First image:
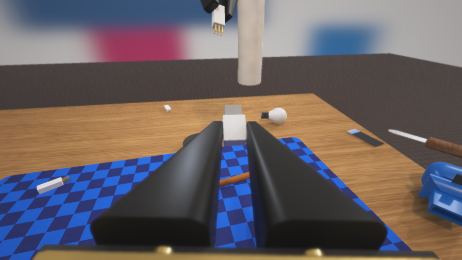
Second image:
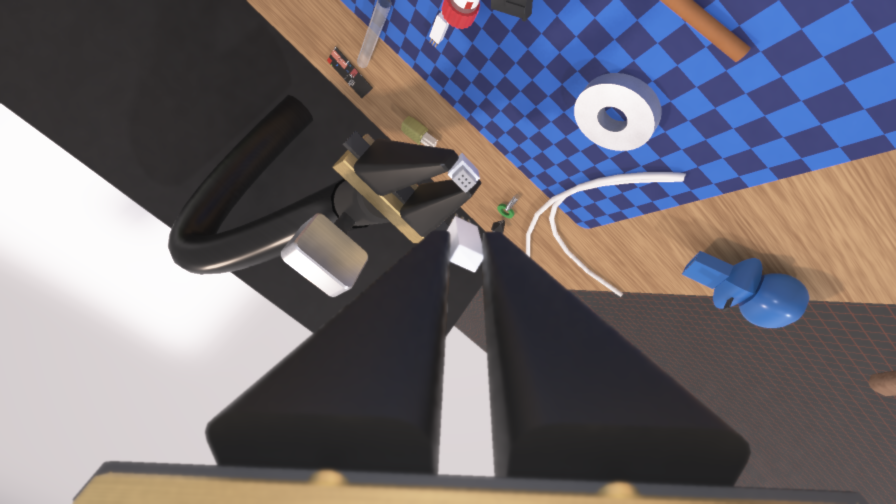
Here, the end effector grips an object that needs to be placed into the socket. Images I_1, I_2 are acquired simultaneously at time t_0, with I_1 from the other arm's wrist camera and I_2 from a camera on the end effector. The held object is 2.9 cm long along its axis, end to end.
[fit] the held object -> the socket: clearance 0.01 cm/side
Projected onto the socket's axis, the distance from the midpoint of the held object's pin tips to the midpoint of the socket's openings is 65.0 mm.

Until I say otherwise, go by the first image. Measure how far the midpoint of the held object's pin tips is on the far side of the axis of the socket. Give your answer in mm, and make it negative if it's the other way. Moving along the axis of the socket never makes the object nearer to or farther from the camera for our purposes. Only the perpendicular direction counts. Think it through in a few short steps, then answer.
The first image: leading end at (218, 33), socket at (232, 107)
The second image: leading end at (460, 220), socket at (464, 181)
Let g be the gap along the axis, d the offset away from the first image's camera, and s the offset to the right in the first image
s ≈ -7.1 mm
In the first image it looks 56.7 mm out along the axis: 0.88 g - 0.47 d - 0.01 s = 56.7
In the second image it looks -2.6 mm across the axis (right is positive): 0.83 d + 0.56 s = -2.6
Solving: g = 65.2 mm, d = 1.7 mm
Answer: 1.7
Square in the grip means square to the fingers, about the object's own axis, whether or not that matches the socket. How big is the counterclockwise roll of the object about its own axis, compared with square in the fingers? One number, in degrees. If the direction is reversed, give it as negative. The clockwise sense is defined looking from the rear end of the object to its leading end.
-27
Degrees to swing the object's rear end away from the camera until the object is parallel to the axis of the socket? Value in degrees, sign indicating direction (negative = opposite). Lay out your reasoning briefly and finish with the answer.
Leading end at (218, 33)
20 mm back along its center line: (218, 15)
If it were straight, that would be at (217, 14)
The difference has a component of 0.8 px away from the camera
At about 1.12 px/mm, that's 0.8 / 1.12 = 0.7 mm
Its rear end leans asin(0.7 / 20) = 2° that way, so its leading end points toward the camera
Answer: -2
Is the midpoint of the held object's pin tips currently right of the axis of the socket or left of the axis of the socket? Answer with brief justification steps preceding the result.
Leading end at (218, 33), socket at (232, 107)
Gap along the axis ≈ 65.0 mm
Pushed straight in, it lands at (221, 109)
Its miss has a component of 11.1 px left
Scale that way ≈ 1.56 px/mm
Offset = 11.1 / 1.56 = 7.1 mm
Answer: left
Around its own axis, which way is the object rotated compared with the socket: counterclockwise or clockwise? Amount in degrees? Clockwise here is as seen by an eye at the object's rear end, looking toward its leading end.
counterclockwise, 18°
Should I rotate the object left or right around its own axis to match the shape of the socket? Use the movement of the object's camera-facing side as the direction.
left
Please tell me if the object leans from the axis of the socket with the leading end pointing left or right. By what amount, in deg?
left, 1°
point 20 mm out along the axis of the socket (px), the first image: (230, 81)
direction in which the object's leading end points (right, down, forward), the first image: [0.03, 0.91, -0.40]
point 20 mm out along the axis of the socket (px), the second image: (465, 194)
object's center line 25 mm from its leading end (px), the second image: (466, 253)
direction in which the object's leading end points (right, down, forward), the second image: [-0.03, -0.47, 0.88]
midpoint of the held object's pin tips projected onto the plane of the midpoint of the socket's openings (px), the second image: (457, 168)
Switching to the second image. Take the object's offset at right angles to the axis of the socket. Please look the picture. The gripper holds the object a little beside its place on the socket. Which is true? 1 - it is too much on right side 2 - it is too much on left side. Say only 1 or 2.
2
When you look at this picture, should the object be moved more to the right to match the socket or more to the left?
right
